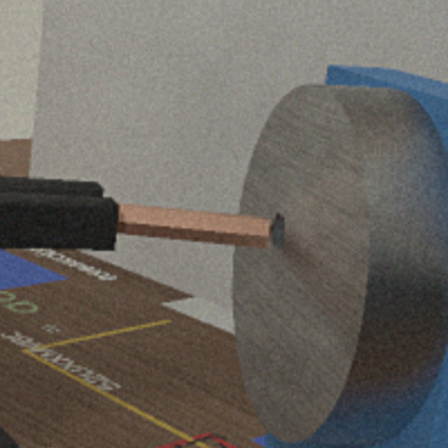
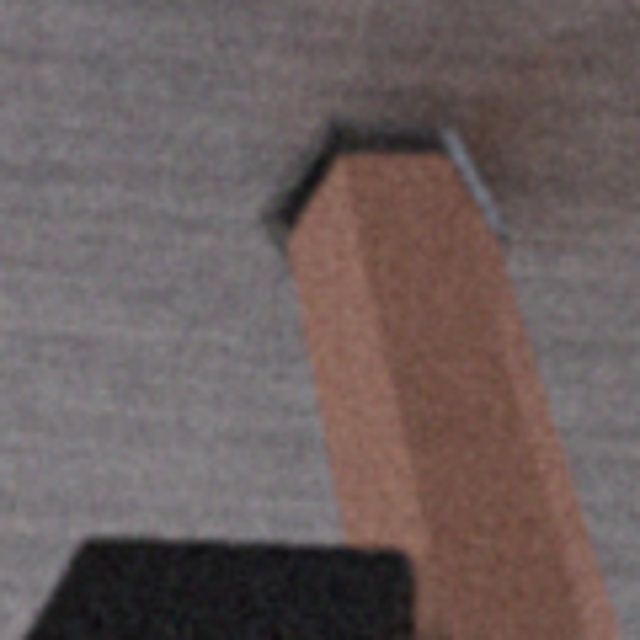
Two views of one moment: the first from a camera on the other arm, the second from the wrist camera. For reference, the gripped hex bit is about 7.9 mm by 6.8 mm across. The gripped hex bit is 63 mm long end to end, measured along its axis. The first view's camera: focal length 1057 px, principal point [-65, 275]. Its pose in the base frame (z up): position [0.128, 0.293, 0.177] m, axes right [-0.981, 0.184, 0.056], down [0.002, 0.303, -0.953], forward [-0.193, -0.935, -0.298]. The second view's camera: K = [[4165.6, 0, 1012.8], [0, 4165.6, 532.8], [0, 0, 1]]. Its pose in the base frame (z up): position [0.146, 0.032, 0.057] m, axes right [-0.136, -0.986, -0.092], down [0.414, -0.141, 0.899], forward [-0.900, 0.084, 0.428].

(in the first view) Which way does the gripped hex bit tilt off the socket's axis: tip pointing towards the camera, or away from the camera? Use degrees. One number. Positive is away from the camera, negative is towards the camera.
-11
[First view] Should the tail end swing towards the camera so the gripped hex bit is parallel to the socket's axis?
yes
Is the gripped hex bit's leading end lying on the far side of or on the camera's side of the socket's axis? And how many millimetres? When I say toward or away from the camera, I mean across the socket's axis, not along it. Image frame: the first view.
0.6 mm to the far side
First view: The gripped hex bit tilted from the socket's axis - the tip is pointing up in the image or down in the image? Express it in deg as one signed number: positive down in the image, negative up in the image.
3
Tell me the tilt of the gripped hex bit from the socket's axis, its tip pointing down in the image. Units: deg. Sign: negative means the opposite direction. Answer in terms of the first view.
3
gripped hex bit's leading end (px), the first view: [268, 233]
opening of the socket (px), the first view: [278, 232]
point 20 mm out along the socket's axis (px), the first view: [194, 228]
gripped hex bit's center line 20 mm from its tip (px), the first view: [182, 224]
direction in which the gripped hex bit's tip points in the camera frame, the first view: [0.98, 0.11, -0.15]
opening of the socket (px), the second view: [384, 226]
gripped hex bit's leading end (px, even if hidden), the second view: [391, 234]
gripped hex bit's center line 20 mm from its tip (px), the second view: [448, 458]
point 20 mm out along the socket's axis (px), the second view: [320, 440]
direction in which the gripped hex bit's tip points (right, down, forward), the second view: [-0.22, -0.44, 0.87]
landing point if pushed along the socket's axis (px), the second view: [397, 215]
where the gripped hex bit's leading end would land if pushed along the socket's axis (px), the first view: [277, 233]
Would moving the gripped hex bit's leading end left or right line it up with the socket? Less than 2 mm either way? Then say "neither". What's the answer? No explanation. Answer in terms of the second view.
neither
